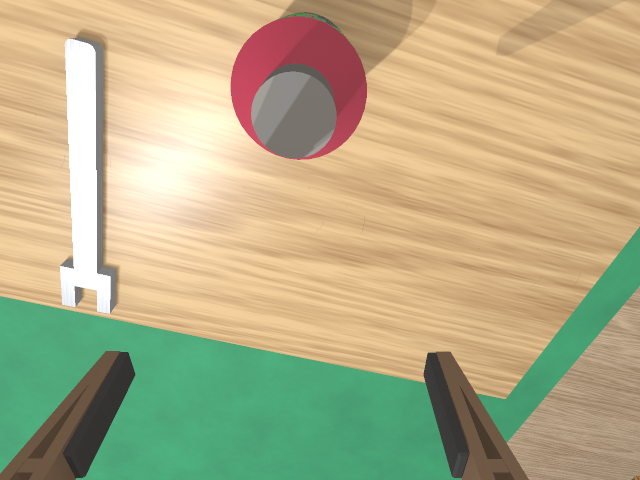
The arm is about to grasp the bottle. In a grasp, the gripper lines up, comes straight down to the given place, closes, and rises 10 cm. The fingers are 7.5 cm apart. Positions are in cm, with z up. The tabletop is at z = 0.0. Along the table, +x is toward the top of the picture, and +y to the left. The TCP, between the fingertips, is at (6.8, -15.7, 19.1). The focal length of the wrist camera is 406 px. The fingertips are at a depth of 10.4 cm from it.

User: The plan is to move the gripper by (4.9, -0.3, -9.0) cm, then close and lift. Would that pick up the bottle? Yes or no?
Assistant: Yes

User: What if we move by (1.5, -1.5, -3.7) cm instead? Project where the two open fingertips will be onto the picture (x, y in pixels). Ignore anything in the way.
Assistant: (216, 238) and (453, 239)

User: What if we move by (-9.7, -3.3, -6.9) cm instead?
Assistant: (291, 394) and (434, 394)

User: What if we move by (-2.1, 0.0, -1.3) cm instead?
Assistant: (165, 378) and (406, 379)

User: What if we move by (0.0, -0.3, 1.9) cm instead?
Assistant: (113, 429) and (459, 429)

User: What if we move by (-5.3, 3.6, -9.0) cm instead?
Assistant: (155, 301) and (301, 301)

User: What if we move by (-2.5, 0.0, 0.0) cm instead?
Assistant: (153, 425) and (413, 425)
